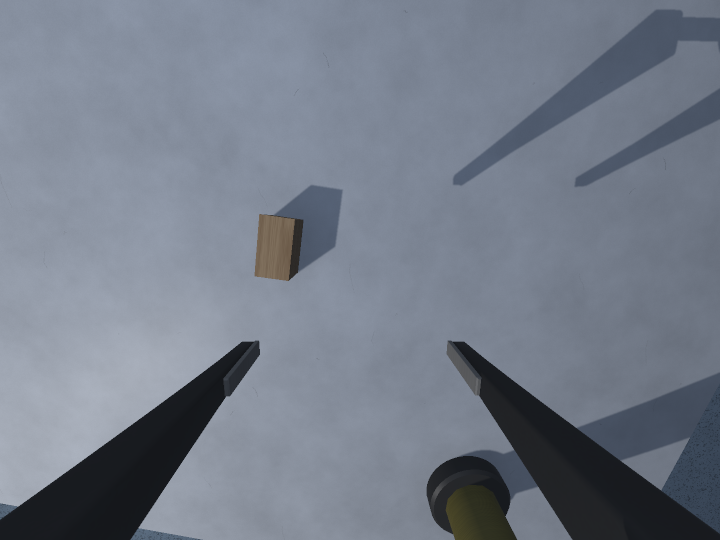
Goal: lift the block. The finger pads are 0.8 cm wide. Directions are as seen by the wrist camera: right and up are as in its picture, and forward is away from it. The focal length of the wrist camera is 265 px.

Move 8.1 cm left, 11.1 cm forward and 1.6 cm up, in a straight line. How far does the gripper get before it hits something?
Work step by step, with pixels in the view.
Path of the gripper's tip: [354, 347] to [268, 294]
Height above the table: 13.4 cm to 2.0 cm
Nothing is in the way.
Answer: All the way

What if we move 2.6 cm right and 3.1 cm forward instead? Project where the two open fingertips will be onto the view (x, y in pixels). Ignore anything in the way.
[320, 332] and [471, 332]

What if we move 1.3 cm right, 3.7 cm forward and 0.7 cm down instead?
[301, 340] and [447, 340]
